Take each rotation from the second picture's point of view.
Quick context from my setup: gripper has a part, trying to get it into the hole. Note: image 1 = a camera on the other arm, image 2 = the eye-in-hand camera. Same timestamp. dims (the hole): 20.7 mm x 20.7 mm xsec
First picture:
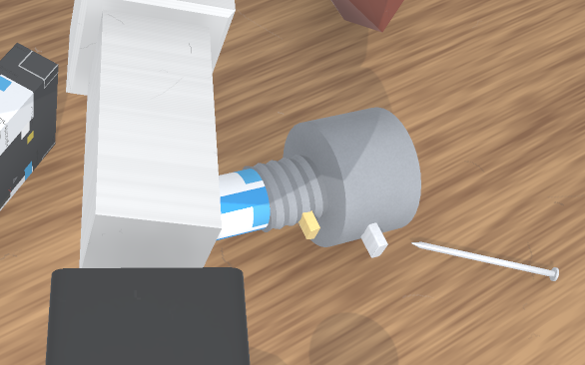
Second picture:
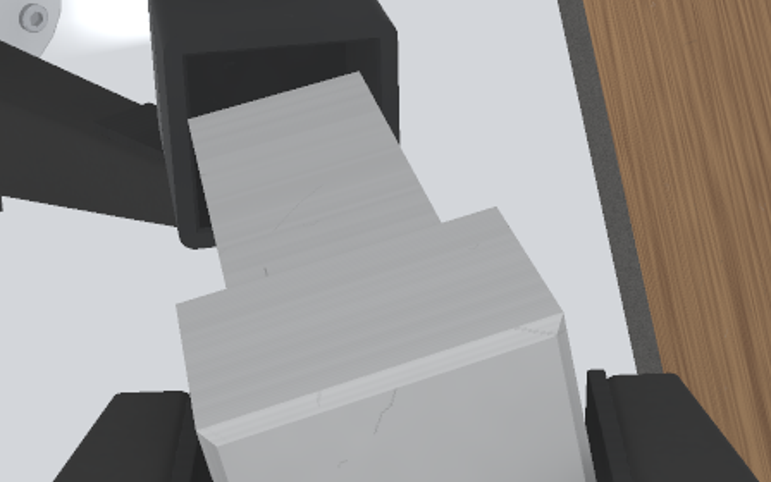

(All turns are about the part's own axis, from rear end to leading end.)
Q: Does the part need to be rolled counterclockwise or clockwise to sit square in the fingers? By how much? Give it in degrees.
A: 11° clockwise
